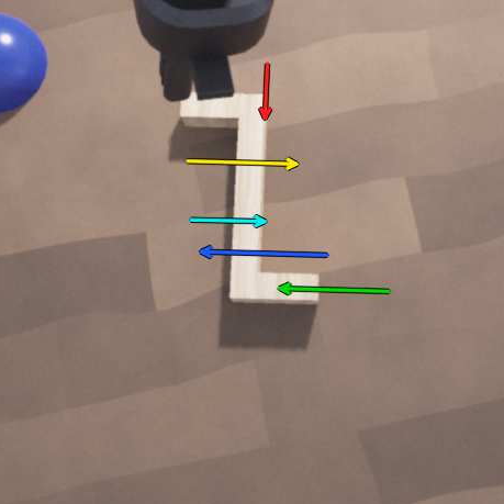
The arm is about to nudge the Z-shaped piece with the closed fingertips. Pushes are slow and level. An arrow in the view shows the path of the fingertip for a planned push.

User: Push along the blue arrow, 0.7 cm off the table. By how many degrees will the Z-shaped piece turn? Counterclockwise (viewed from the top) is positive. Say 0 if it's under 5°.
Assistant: -28

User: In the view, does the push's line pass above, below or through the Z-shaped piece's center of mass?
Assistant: Below it

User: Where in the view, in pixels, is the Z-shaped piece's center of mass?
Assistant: (249, 197)

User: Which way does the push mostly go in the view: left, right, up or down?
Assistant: left

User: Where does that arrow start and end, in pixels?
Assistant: From (326, 255) to (201, 251)
